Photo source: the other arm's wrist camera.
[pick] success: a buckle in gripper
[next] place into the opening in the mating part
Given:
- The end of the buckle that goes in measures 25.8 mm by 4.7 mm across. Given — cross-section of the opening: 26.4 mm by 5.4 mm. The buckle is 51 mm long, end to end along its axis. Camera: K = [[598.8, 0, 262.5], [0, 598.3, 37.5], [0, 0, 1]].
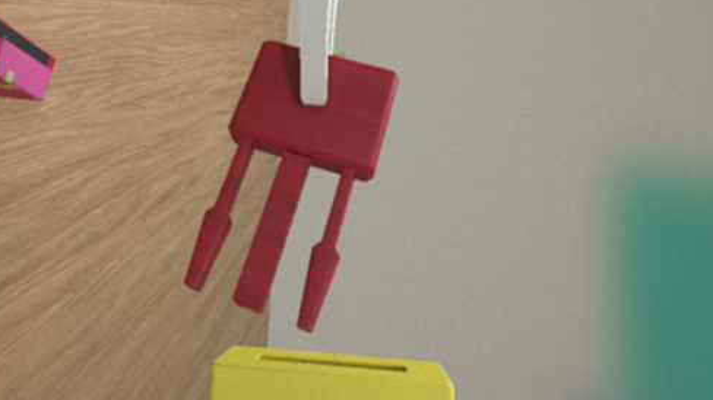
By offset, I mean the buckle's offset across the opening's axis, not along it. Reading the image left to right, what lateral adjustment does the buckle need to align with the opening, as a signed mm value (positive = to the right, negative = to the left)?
+14.9 mm
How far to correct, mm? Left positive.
-14.9 mm
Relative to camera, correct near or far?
Far
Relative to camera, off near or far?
Near
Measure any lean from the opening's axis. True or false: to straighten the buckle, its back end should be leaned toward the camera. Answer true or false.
true
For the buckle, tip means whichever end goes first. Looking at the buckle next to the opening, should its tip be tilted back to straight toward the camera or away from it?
Its tip should be tilted back away from the camera.
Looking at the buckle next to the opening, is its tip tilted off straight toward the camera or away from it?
Its tip is tilted off toward the camera.
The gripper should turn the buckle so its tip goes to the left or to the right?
So the tip goes to the right.
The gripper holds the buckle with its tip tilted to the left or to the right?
The tip is tilted to the left.
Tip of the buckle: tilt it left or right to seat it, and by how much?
Right by 16°
